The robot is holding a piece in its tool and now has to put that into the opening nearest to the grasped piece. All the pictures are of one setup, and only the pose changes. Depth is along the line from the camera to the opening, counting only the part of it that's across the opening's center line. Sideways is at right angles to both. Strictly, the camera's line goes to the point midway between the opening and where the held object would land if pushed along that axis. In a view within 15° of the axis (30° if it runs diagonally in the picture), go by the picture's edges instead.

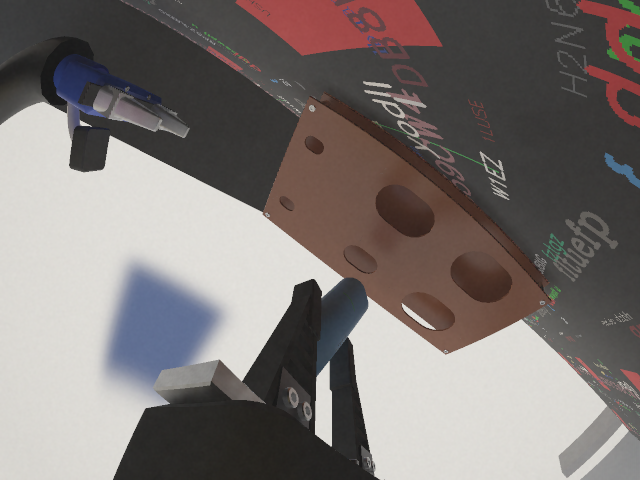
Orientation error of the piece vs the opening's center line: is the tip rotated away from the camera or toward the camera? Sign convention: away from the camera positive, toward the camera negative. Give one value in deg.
19
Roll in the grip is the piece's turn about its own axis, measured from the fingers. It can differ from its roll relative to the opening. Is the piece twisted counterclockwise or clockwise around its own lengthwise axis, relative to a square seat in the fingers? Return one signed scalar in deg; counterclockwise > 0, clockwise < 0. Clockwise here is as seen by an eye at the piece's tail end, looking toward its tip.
0
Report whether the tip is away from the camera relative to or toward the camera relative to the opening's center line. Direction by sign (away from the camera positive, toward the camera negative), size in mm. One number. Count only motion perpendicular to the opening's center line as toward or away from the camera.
2
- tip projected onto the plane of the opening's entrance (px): x=369, y=267
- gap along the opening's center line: 32 mm

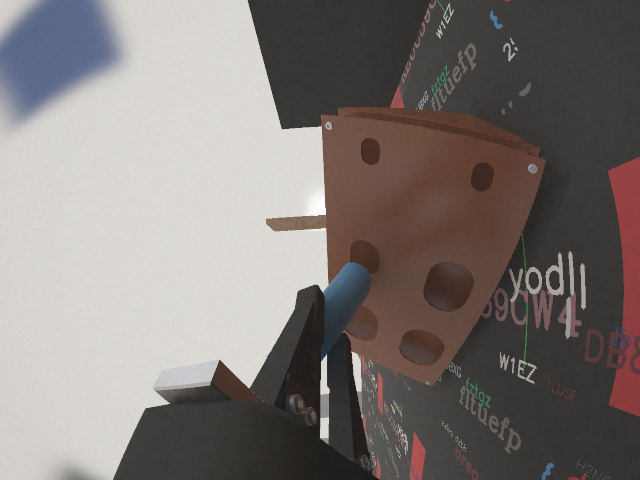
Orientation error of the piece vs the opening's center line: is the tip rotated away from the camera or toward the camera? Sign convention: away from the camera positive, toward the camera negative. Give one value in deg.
0
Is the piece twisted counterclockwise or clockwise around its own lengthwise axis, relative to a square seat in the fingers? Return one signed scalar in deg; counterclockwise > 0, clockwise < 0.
-26
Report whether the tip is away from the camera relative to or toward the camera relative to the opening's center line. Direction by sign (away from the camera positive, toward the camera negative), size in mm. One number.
8
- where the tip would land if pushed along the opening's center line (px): x=364, y=270
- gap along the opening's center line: 11 mm

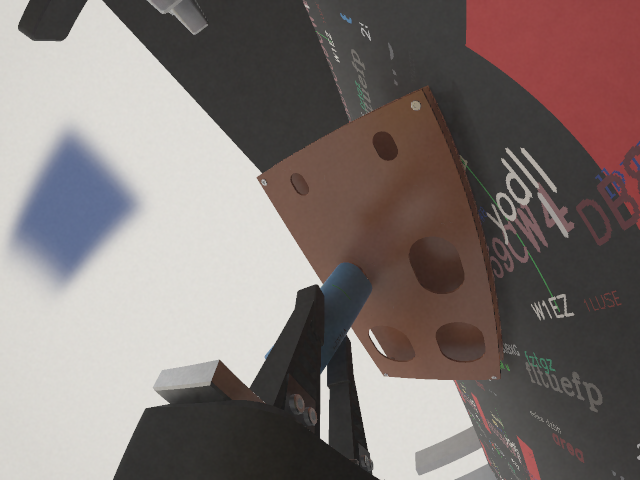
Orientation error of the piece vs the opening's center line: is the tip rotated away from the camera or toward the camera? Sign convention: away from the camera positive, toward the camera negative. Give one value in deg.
1
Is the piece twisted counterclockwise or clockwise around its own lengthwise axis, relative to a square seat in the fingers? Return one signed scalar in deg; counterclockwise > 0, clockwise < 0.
19
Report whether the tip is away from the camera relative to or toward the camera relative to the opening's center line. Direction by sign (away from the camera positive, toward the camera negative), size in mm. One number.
-2
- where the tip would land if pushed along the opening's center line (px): x=355, y=277
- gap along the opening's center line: 2 mm

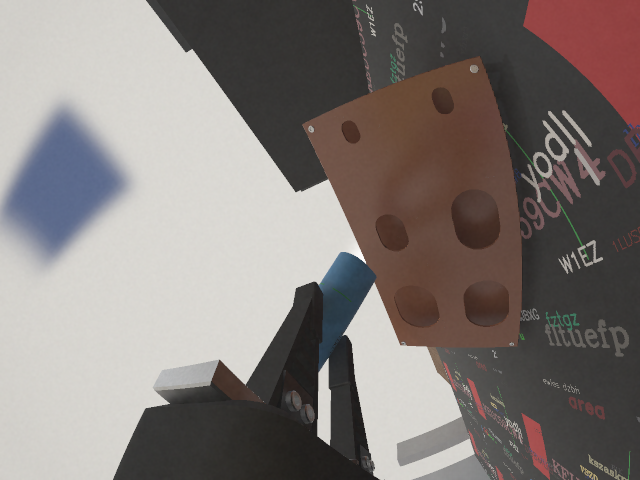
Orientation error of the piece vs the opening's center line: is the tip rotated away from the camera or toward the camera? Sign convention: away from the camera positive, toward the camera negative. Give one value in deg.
-26
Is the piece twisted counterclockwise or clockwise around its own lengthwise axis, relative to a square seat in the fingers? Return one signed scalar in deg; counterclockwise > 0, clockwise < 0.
1
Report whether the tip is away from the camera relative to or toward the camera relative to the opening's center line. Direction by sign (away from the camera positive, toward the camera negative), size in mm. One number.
8
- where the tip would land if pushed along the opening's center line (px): x=376, y=235
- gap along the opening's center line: 34 mm

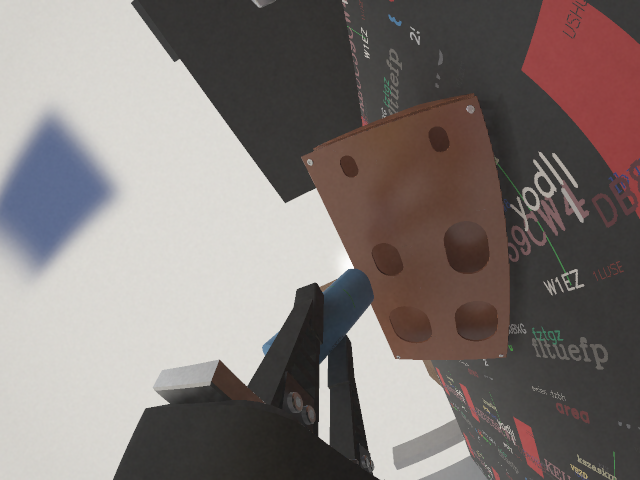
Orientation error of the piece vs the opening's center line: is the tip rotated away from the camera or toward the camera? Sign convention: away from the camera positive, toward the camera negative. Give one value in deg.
4
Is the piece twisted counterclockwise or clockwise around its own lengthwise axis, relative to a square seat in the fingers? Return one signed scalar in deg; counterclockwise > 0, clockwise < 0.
1
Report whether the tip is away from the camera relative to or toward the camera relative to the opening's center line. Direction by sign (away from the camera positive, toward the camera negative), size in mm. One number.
8
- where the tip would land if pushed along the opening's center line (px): x=370, y=262
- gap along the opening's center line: 27 mm

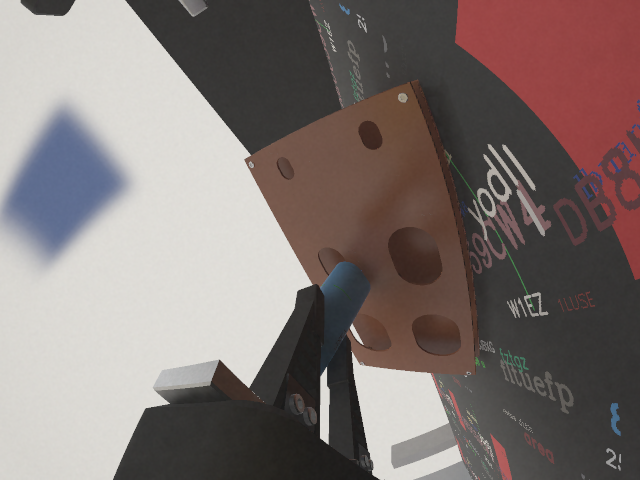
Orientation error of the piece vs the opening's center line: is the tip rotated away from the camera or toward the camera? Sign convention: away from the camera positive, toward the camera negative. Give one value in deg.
1
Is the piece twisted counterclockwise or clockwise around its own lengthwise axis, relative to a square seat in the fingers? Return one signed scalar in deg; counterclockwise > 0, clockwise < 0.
13
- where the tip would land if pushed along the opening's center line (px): x=355, y=275
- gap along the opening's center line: 4 mm

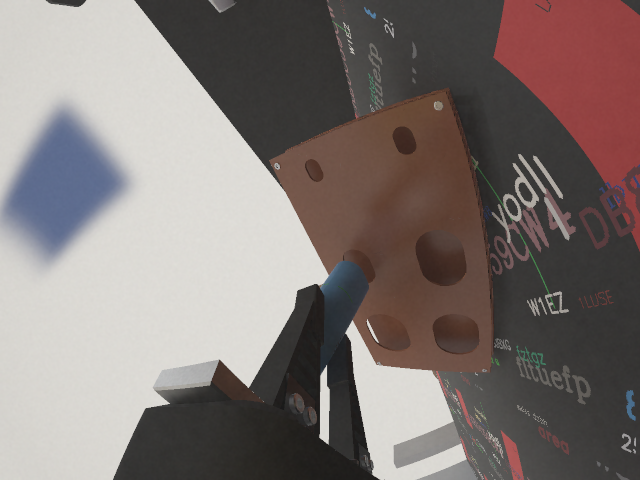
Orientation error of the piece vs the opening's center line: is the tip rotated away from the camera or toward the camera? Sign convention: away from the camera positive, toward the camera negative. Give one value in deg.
0
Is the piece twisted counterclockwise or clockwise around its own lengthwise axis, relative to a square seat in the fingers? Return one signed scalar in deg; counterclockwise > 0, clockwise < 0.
0
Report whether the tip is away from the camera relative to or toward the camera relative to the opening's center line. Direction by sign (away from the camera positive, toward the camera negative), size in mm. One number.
0
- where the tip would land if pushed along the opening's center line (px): x=359, y=267
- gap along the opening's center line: 12 mm

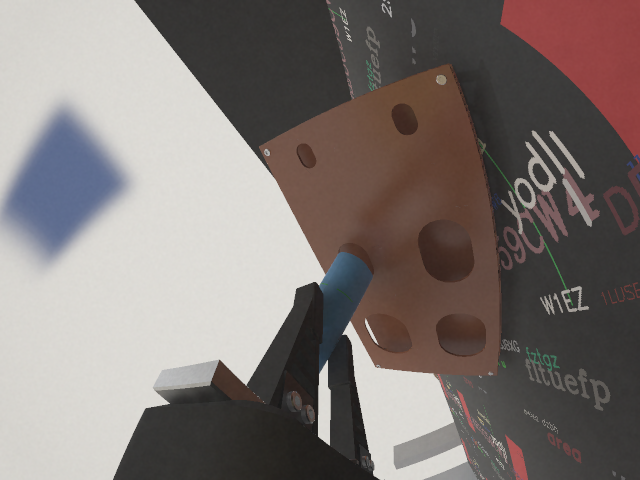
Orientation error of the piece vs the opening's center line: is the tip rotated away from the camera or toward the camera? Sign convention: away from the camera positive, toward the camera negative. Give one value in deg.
-21
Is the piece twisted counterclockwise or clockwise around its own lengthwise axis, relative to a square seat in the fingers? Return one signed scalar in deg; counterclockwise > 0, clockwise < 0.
-9
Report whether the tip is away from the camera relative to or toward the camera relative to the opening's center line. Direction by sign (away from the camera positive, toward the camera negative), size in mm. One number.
-2
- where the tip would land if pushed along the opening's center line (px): x=358, y=261
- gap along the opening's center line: 5 mm
